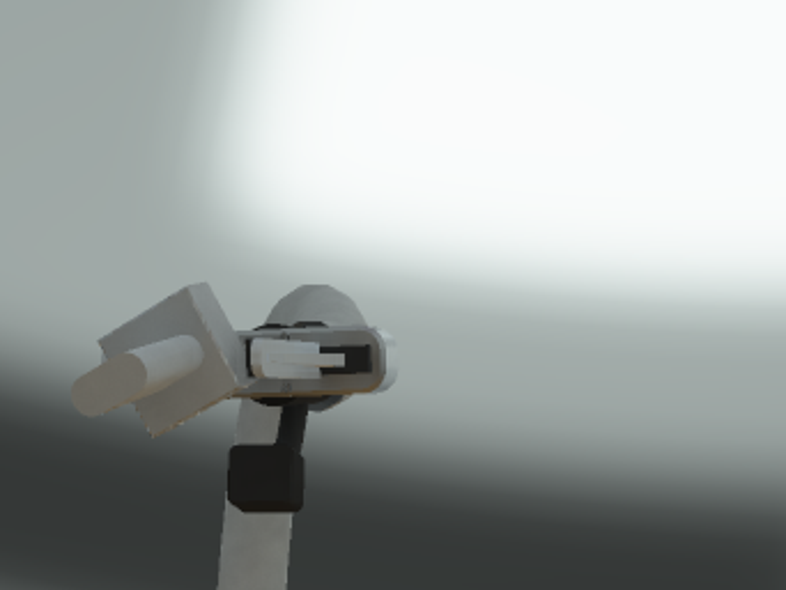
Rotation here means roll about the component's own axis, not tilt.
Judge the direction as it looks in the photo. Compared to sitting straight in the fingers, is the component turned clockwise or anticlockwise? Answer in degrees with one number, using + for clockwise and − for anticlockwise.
-26
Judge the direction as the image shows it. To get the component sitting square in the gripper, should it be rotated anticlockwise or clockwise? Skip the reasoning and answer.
Clockwise
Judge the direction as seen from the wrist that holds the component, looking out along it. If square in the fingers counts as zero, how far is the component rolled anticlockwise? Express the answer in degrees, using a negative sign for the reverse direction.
-26
